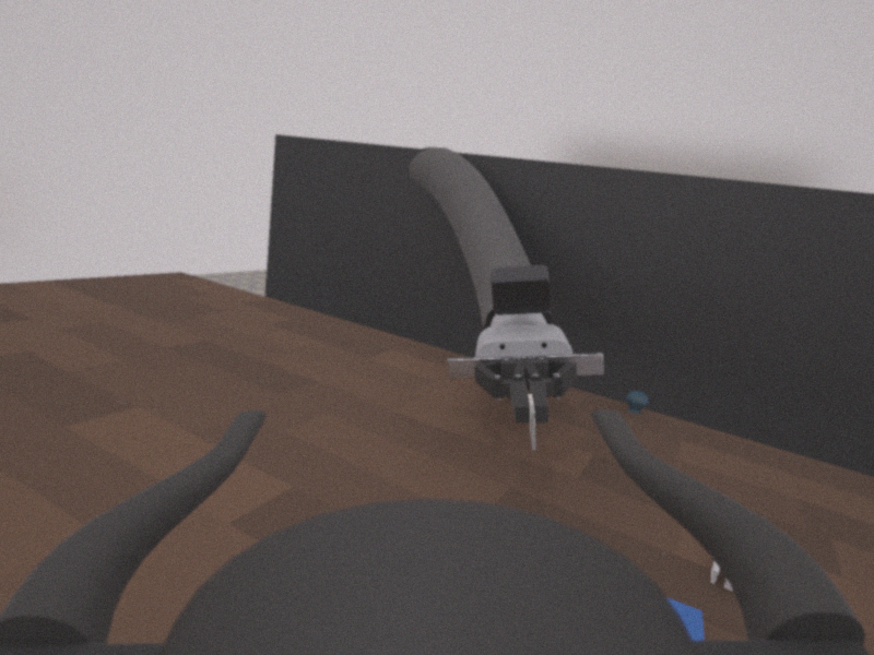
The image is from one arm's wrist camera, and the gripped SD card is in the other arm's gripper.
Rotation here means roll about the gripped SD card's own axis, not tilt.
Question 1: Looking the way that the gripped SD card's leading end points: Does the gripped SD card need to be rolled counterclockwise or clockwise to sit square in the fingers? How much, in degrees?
0 degrees

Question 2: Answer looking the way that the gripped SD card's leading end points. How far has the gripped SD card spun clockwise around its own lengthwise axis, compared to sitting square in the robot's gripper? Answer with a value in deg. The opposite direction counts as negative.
0
